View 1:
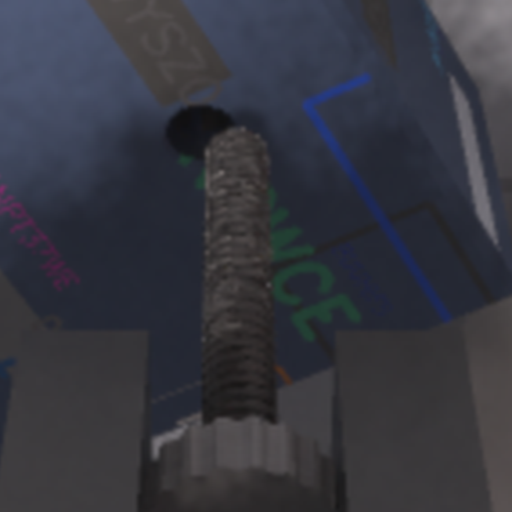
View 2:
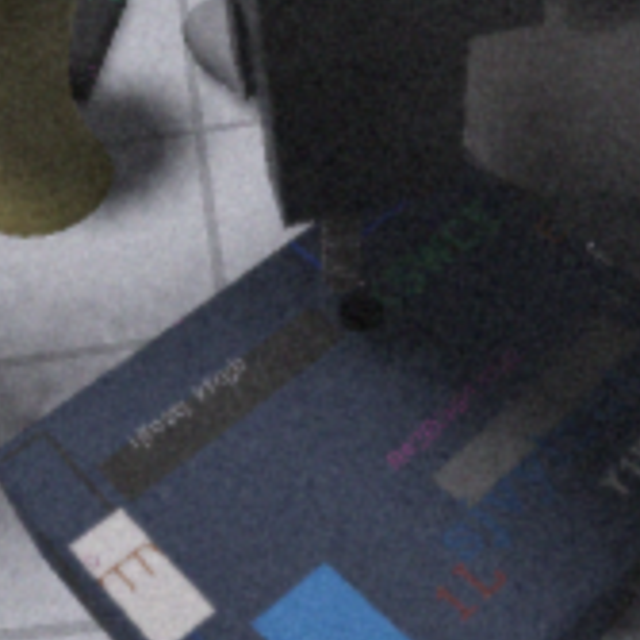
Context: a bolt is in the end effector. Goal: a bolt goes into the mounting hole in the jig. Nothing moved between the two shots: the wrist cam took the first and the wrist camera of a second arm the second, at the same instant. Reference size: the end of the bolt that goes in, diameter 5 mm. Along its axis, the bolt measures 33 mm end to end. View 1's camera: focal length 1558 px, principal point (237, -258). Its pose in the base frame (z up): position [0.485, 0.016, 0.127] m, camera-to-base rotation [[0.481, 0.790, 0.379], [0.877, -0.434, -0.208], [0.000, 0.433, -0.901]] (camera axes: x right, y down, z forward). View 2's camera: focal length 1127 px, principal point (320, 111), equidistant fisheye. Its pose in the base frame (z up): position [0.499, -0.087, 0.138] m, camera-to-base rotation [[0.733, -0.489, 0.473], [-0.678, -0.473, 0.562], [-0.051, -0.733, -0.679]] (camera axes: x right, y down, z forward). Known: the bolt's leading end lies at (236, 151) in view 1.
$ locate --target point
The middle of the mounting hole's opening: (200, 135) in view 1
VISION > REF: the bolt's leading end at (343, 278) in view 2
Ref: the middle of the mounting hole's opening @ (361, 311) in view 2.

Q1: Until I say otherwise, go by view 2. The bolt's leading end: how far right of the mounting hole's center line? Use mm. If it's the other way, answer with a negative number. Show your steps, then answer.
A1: Tip at (343, 278), mounting hole at (361, 311)
Gap along the axis ≈ 3.6 mm
Pushed straight in, it lands at (344, 296)
Its miss has a component of 16.0 px left
Scale that way ≈ 8.16 px/mm
Offset = 16.0 / 8.16 = 2.0 mm
So: -2.0

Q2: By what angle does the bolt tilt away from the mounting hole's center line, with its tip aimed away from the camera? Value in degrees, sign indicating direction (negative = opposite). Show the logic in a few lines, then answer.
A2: Tip at (343, 278)
10 mm back along its center line: (341, 222)
If it were straight, that would be at (340, 223)
The difference has a component of 0.6 px away from the camera
At about 6.57 px/mm, that's 0.6 / 6.57 = 0.1 mm
Its tail end leans asin(0.1 / 10) = 1° that way, so its tip points towards the camera
So: -1

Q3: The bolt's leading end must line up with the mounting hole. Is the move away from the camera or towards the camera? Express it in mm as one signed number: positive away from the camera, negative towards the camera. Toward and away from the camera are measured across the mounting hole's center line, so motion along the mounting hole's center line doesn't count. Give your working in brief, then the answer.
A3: View 2: tip at (343, 278), mounting hole at (361, 311)
View 1: tip at (236, 151), mounting hole at (200, 135)
Let g be the gap along the axis, d the offset away from view 2's camera, and s the offset to the right in view 2
s ≈ -2.0 mm
In view 2 it looks 4.2 mm out along the axis: 0.6 g + 0.8 d + 0.01 s = 4.2
In view 1 it looks 2.9 mm across the axis (right is positive): 0.98 d - 0.19 s = 2.9
Solving: g = 3.6 mm, d = 2.6 mm
So: -2.6
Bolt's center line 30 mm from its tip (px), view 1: (240, 488)
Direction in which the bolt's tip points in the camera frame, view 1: [-0.01, -0.44, 0.90]
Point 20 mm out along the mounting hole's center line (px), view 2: (357, 200)
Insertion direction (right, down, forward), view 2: [0.05, 0.73, 0.68]
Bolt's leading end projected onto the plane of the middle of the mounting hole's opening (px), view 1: (236, 121)
